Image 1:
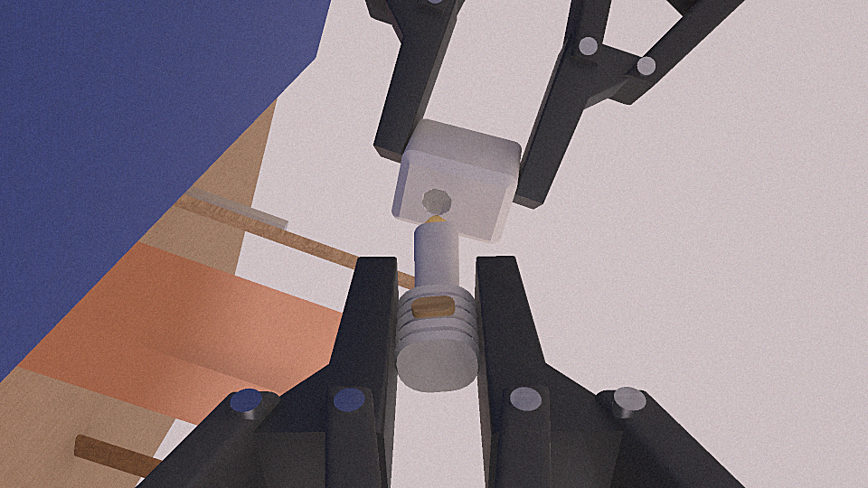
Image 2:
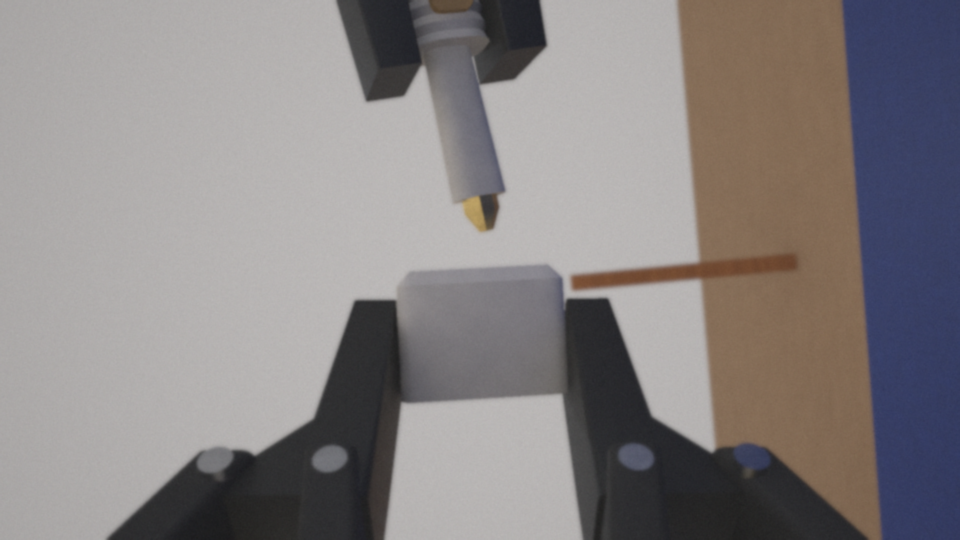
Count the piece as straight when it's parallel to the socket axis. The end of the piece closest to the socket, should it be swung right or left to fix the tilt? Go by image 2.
It should be swung left.
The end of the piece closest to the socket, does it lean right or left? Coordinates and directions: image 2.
It leans right.
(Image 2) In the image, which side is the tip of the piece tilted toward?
Right
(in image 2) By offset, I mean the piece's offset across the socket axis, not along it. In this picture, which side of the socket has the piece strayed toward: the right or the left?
It has strayed toward the left.
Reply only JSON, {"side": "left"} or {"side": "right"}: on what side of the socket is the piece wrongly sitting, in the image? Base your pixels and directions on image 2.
{"side": "left"}
